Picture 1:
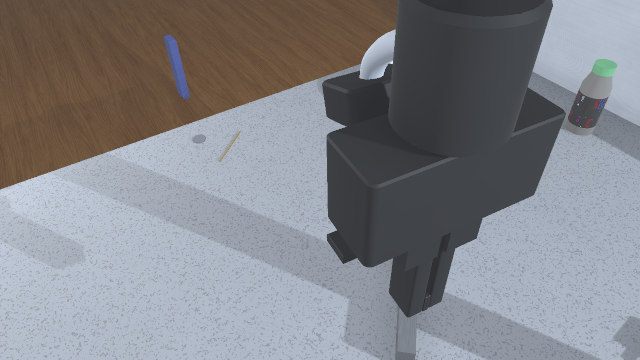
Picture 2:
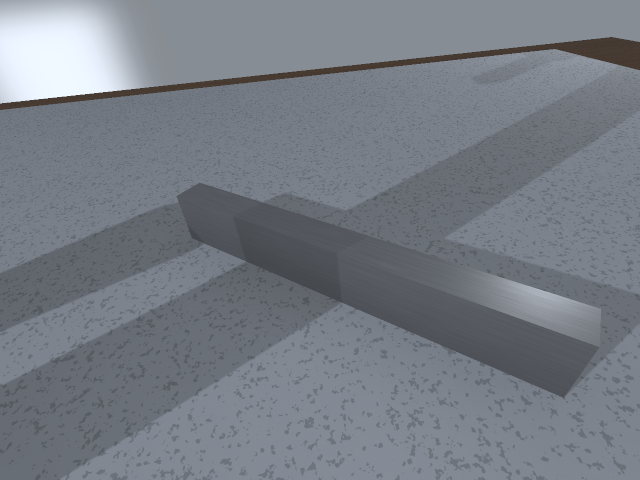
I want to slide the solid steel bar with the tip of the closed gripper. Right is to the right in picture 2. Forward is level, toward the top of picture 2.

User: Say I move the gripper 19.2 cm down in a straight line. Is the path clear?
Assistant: Yes.
